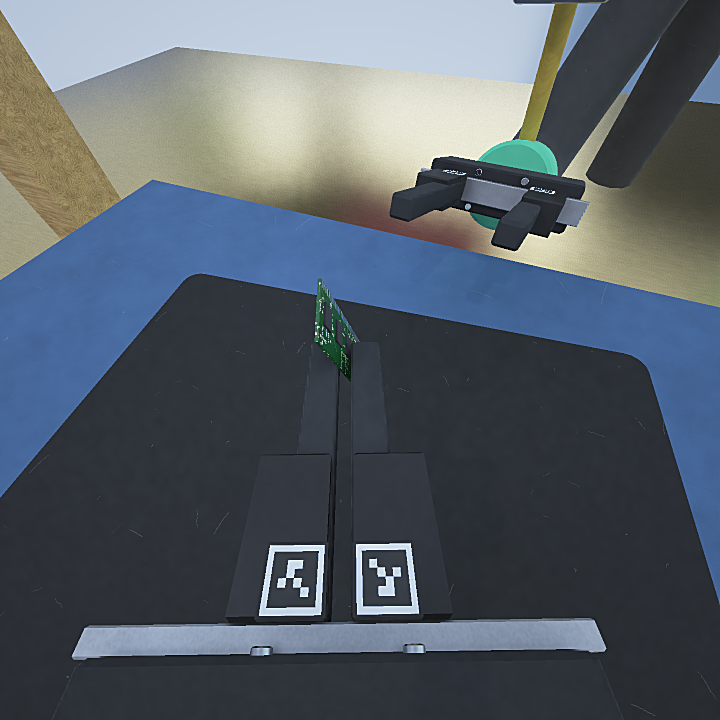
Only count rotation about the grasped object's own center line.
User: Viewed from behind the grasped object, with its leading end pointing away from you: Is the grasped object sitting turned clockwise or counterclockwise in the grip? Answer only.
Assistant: Counterclockwise
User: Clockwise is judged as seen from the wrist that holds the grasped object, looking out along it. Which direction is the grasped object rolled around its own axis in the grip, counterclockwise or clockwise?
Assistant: Counterclockwise
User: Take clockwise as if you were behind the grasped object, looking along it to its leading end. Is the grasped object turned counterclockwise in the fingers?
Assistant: Yes
